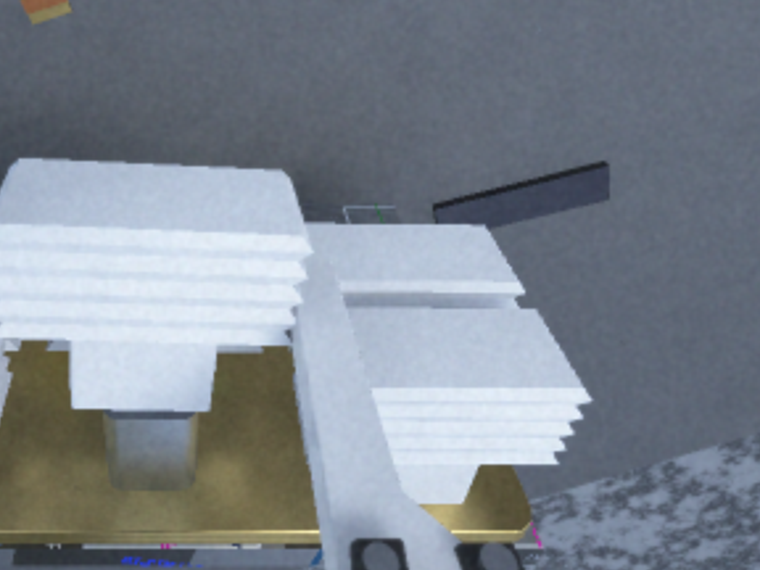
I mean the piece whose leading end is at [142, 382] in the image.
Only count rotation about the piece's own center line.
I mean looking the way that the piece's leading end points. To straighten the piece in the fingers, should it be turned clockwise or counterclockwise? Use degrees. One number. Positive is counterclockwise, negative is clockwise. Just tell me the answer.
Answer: -2
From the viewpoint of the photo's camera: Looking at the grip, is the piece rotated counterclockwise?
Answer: Yes
